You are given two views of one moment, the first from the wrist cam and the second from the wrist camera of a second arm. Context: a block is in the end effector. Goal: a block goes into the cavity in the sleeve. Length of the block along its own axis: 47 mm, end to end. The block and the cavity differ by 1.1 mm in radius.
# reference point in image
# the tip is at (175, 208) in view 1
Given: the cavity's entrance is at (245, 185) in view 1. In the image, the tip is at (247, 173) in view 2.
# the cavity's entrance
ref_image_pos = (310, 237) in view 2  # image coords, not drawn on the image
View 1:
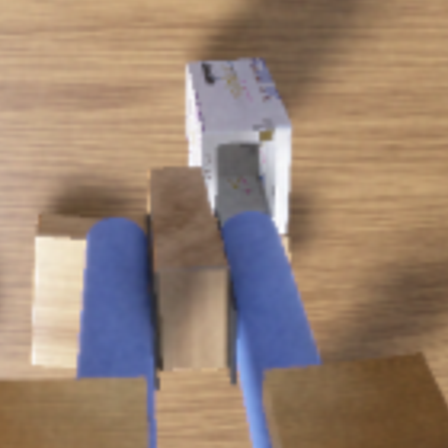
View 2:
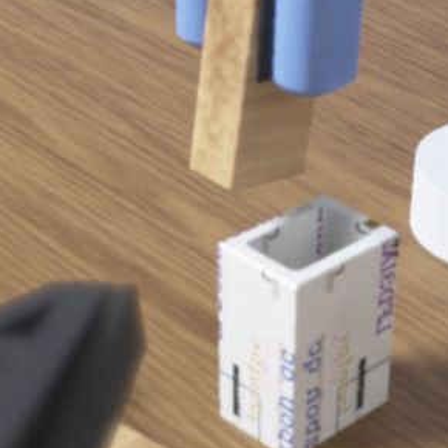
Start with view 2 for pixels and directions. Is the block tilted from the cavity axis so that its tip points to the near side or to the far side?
near side
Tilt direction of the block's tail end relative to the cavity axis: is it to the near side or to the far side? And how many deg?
7° to the far side
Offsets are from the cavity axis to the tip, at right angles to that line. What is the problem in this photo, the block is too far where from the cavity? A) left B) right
A
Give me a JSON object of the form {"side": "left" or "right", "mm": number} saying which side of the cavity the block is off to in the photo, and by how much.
{"side": "left", "mm": 11.4}
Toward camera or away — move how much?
10.4 mm toward the camera.
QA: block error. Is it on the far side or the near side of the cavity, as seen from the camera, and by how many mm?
Far side, 10.4 mm
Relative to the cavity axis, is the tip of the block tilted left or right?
left
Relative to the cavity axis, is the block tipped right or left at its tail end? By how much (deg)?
7° right
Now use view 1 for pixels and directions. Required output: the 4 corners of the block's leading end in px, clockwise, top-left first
(150, 169), (198, 167), (200, 245), (153, 248)
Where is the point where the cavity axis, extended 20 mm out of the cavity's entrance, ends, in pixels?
(259, 237)
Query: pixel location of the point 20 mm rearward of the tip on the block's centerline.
(182, 248)
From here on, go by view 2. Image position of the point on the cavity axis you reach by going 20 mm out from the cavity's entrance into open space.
(313, 136)
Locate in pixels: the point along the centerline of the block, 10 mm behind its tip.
(254, 120)
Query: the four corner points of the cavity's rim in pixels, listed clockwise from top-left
(242, 243), (324, 204), (377, 232), (295, 273)
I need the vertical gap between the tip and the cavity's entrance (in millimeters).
6.7
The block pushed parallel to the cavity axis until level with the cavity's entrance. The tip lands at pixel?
(247, 205)
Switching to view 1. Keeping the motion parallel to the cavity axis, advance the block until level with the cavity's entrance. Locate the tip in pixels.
(173, 191)
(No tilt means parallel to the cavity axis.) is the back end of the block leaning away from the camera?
no
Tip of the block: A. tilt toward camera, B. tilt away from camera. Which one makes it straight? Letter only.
A
